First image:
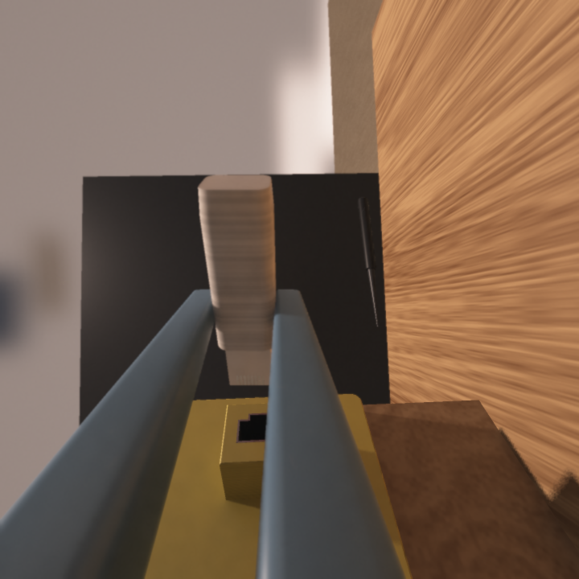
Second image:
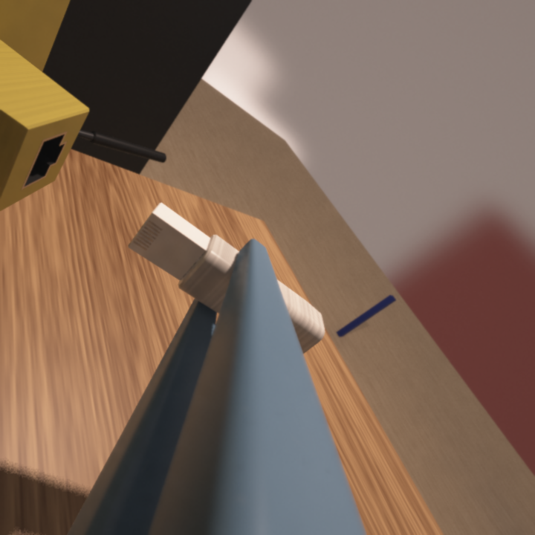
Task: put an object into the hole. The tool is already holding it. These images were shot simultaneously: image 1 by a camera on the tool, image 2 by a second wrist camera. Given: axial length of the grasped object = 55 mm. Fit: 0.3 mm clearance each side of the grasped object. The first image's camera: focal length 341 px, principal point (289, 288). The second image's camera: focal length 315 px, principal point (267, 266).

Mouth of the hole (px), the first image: (258, 430)
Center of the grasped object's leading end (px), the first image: (251, 377)
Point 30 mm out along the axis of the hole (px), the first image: (253, 361)
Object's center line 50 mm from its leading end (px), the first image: (238, 206)
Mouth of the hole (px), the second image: (44, 160)
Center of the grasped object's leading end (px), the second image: (143, 224)
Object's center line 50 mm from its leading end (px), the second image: (294, 327)
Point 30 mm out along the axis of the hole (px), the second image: (165, 242)
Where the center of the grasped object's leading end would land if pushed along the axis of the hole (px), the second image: (46, 157)
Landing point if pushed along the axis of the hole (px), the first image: (256, 429)
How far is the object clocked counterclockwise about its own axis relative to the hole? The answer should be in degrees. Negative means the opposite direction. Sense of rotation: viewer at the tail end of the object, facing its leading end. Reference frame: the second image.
-3
